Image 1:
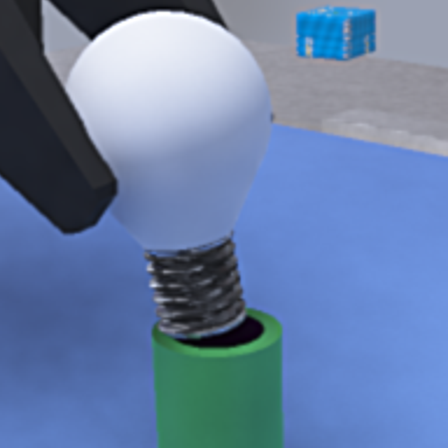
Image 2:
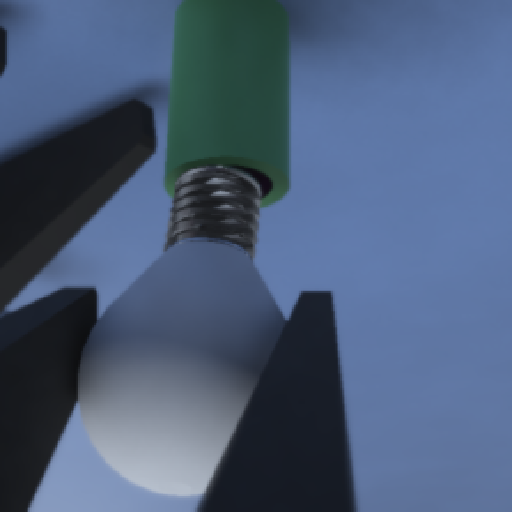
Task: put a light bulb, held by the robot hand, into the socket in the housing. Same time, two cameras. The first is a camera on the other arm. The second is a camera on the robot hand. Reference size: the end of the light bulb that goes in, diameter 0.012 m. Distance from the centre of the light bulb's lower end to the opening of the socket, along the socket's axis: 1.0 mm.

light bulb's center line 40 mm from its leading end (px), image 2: (175,485)
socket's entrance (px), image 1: (216,329)

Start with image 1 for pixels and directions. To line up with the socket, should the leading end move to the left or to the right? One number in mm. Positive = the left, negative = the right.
-1.8

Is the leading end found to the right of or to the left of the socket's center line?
left

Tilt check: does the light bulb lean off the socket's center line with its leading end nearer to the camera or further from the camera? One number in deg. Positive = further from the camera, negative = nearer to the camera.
-1.8
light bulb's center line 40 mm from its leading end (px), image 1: (148,17)
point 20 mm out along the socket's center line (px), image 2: (223,326)
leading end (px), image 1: (203,322)
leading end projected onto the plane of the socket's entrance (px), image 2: (219,181)
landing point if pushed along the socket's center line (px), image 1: (203,328)
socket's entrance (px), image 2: (227,185)

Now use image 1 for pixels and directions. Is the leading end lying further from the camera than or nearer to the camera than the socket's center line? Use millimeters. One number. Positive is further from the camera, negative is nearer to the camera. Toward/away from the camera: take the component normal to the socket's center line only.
+0.4

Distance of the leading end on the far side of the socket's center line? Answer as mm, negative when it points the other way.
+0.4

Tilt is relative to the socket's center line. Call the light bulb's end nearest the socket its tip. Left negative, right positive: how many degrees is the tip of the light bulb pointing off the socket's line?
8.4°

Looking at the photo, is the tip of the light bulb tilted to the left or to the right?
To the right.
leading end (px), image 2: (219,187)
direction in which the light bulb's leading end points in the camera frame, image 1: [0.14, 0.93, 0.34]
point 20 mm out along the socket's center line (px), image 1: (213,181)

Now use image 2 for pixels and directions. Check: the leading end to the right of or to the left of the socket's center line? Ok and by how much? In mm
left, 1.1 mm

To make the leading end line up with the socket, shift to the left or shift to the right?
right

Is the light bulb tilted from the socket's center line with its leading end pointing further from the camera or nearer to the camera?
further

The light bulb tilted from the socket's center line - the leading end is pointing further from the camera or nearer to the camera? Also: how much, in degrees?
further, 6.8°
